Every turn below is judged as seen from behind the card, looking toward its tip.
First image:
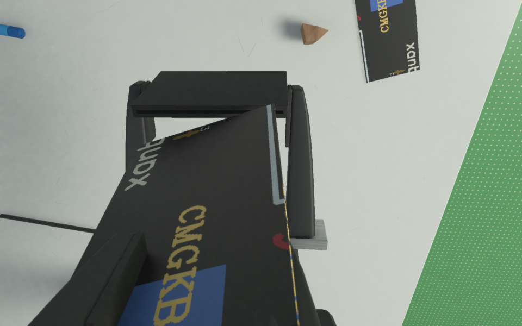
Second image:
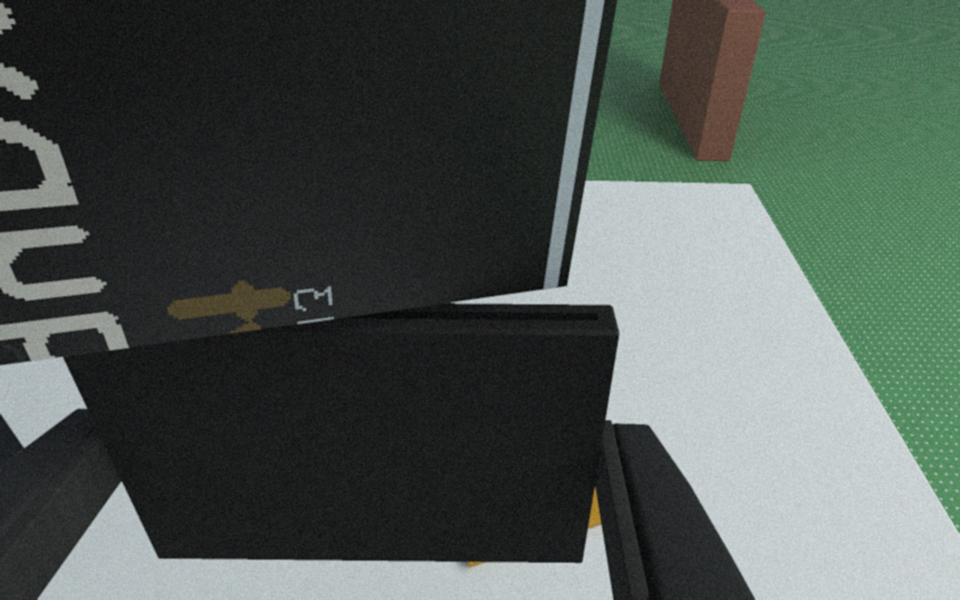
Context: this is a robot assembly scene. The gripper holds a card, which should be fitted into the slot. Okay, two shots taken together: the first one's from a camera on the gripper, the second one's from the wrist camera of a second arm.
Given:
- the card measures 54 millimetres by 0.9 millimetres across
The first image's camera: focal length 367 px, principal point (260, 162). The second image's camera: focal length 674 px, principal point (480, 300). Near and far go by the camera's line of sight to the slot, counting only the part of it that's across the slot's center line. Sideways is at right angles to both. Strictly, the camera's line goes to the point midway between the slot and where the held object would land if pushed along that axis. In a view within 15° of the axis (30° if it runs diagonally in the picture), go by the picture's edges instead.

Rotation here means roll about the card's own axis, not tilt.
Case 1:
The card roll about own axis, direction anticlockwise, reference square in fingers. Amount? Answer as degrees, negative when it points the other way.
18
